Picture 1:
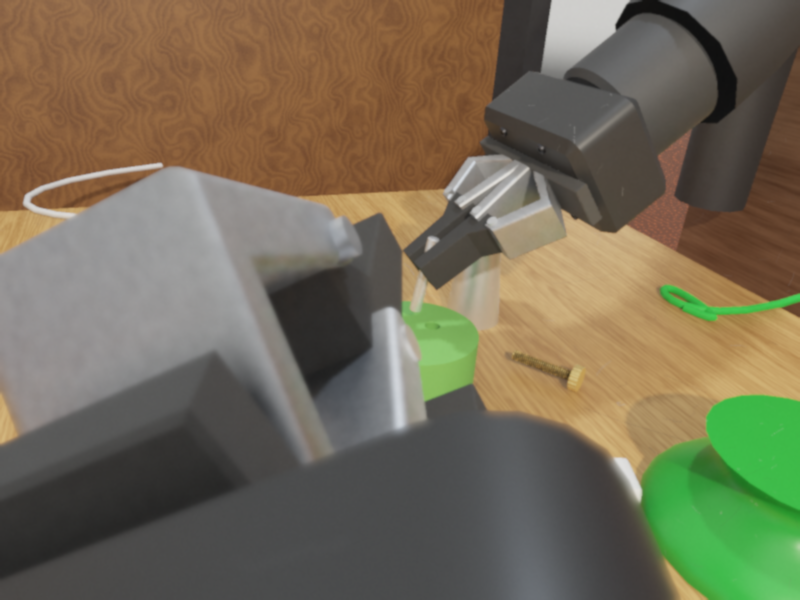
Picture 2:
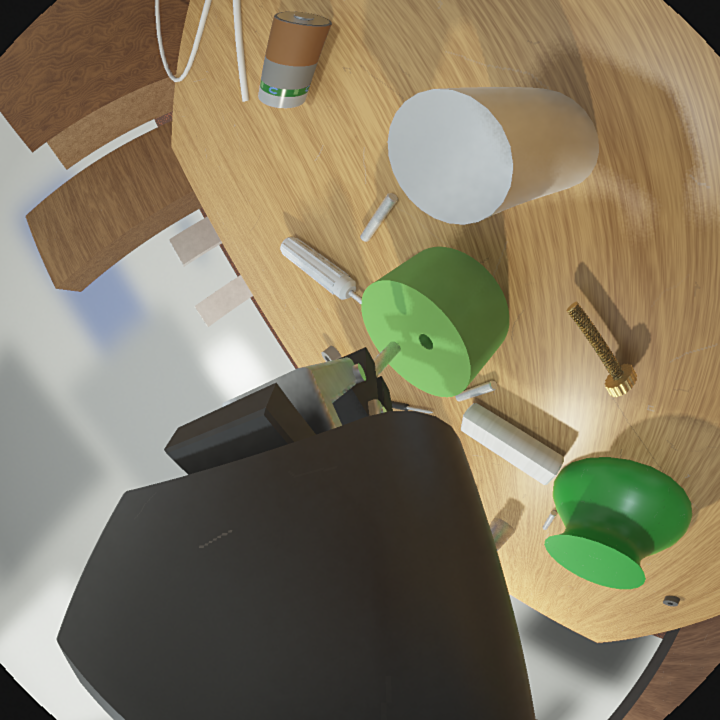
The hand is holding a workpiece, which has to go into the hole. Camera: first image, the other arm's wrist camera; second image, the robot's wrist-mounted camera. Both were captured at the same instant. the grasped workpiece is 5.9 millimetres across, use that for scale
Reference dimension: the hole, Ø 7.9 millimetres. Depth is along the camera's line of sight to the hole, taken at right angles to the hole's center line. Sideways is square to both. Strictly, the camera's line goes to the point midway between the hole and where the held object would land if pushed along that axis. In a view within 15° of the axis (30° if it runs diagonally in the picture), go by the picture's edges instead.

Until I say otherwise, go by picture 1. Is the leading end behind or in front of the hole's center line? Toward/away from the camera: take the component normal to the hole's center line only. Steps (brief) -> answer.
Picture 1: leading end at (414, 310), hole at (432, 325)
Picture 2: leading end at (395, 346), hole at (425, 341)
Let g be the gap along the axis, d the offset away from picture 1's camera, and s the offset to the right in picture 1
s ≈ -9.6 mm
In picture 1 it looks 6.6 mm out along the axis: 0.88 g + 0.48 d + 0.01 s = 6.6
In picture 2 it looks 10.7 mm out along the axis: 0.84 g - 0.48 d - 0.28 s = 10.7
Solving: g = 8.6 mm, d = -1.7 mm
Answer: in front

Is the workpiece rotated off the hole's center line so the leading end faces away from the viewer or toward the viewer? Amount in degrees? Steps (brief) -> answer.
Leading end at (414, 310)
30 mm back along its center line: (429, 255)
If it were straight, that would be at (419, 255)
The difference has a component of 2.1 px away from the viewer
At about 0.79 px/mm, that's 2.1 / 0.79 = 2.7 mm
Its tail end leans asin(2.7 / 30) = 5° that way, so its leading end points toward the viewer
Answer: toward, 5°

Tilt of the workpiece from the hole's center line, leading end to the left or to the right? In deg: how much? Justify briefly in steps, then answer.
Leading end at (414, 310)
30 mm back along its center line: (429, 255)
If it were straight, that would be at (419, 255)
The difference has a component of 10.1 px to the right
At about 2.06 px/mm, that's 10.1 / 2.06 = 4.9 mm
Its tail end leans asin(4.9 / 30) = 9° that way, so its leading end points to the left
Answer: left, 9°
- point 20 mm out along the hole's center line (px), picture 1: (435, 290)
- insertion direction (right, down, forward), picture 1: [-0.06, 0.89, 0.45]
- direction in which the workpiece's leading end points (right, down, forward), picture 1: [-0.23, 0.90, 0.37]
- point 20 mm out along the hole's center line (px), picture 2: (394, 370)
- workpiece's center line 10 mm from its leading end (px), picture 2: (382, 360)
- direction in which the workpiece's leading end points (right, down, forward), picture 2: [0.61, -0.61, 0.51]
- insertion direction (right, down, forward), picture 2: [0.72, -0.60, 0.36]
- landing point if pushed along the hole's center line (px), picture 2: (408, 334)
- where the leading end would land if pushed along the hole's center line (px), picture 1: (413, 325)
